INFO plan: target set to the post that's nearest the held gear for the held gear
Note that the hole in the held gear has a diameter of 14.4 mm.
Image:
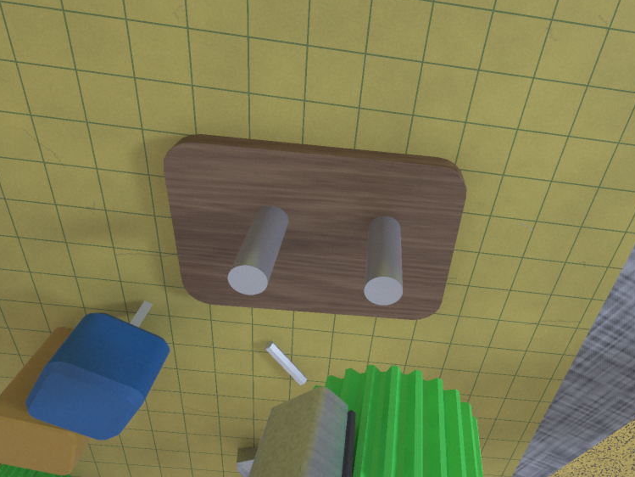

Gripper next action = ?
Swing the held gear's rear end 4 deg right and 3 deg to the far side, pivoting on its leading end. Move the held gear 1.5 mm left and 0.9 mm to the far side. Then slide it straight on.
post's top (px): [383, 291]
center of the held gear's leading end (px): [388, 426]
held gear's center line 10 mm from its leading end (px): [384, 471]
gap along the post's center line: 44.5 mm
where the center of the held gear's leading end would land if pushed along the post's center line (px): [388, 289]
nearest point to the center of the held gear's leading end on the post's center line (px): [381, 428]
